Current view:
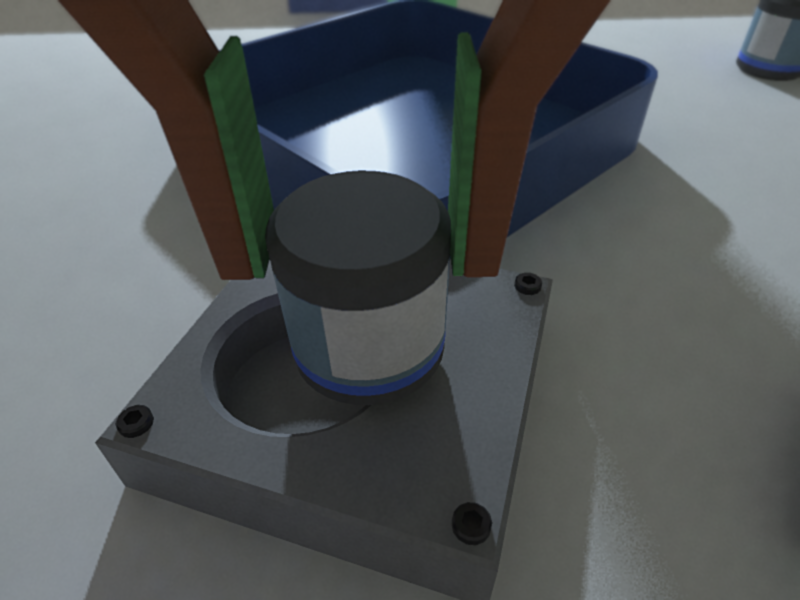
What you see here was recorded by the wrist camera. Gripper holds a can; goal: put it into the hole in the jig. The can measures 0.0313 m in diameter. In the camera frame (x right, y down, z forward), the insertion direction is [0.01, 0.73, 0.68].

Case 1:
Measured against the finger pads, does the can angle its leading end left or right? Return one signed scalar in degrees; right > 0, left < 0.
0

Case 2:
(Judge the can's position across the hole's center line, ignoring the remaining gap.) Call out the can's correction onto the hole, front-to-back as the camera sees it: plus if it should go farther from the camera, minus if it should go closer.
+3.2 mm

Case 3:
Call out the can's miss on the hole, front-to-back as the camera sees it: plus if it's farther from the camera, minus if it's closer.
-3.2 mm

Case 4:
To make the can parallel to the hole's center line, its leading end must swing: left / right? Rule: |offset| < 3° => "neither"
neither

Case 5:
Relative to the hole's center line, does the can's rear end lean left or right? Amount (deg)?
Left, 1°
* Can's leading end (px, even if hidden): [369, 348]
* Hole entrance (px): [300, 353]
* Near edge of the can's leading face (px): [379, 401]
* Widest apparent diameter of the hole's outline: 180 px
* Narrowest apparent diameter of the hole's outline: 130 px
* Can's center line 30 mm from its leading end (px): [359, 235]
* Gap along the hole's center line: 2.1 mm
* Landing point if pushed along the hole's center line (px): [370, 354]
